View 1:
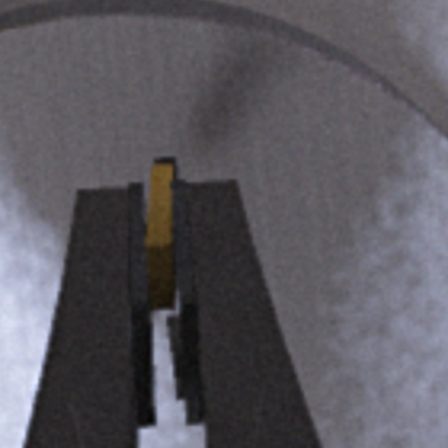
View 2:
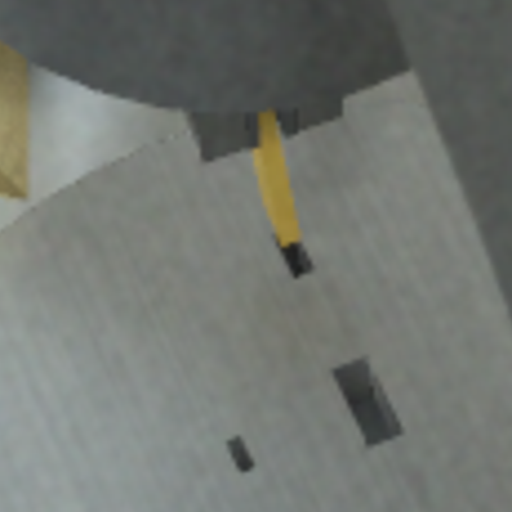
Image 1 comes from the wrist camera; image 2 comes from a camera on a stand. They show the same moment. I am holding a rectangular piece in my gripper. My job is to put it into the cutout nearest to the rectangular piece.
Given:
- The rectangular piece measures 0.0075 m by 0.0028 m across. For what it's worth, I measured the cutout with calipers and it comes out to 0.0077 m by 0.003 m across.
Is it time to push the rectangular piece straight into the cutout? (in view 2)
No. Turn the rectangular piece 3.2 degrees counterclockwise, as seen from its tail end. Shift the rectangular piece 0.0006 m right. Then push it straight in.
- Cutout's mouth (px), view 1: x=167, y=184
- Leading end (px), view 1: x=163, y=191
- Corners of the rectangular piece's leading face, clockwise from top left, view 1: x=151, y=165, x=172, y=164, x=175, y=217, x=155, y=219
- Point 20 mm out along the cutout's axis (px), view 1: x=167, y=217
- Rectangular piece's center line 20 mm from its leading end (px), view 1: x=162, y=227
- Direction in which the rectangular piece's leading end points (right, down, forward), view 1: [-0.01, -0.08, 1.00]
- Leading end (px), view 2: x=282, y=220
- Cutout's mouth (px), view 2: x=293, y=252
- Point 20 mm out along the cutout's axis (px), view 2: x=274, y=166
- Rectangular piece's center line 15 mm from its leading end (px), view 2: x=267, y=155
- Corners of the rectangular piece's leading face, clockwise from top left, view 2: x=263, y=202, x=283, y=195, x=301, y=239, x=281, y=246
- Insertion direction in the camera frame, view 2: [0.01, 0.56, 0.83]
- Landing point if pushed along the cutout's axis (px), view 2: x=288, y=250
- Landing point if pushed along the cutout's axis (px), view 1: x=164, y=180
